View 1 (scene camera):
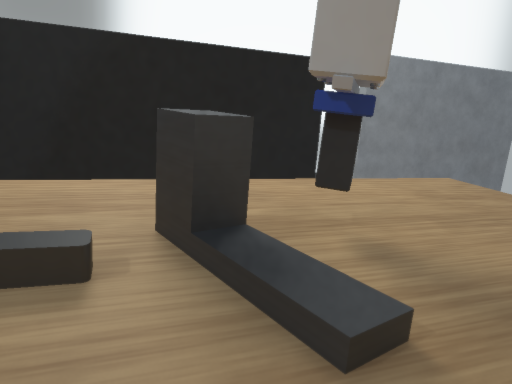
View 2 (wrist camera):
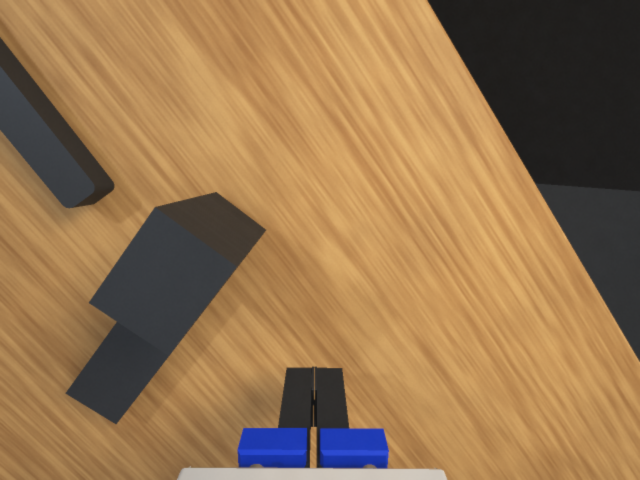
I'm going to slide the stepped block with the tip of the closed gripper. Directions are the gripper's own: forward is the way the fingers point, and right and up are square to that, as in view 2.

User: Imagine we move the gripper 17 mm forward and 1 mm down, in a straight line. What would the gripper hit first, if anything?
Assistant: Nothing

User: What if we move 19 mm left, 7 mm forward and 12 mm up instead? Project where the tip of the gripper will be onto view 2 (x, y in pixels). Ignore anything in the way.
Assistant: [274, 352]
